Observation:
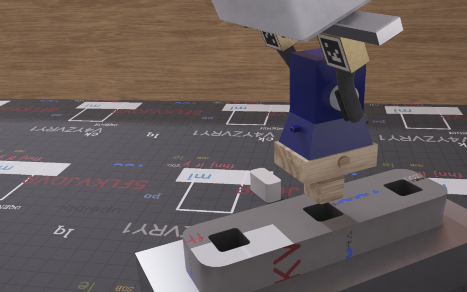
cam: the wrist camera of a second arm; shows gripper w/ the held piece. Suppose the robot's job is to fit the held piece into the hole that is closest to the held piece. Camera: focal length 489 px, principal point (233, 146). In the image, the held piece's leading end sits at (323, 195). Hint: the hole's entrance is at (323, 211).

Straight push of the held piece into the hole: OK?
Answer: Yes. It's lined up and straight, so guide it straight in.

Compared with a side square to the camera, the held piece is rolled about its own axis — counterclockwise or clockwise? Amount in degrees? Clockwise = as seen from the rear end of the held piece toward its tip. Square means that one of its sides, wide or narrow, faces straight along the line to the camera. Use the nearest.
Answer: 36° counterclockwise
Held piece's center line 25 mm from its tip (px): (324, 152)
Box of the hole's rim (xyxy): [302, 201, 344, 222]
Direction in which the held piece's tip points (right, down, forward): [0.04, 0.92, 0.38]
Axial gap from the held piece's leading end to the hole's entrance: 10.0 mm
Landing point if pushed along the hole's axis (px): (323, 211)
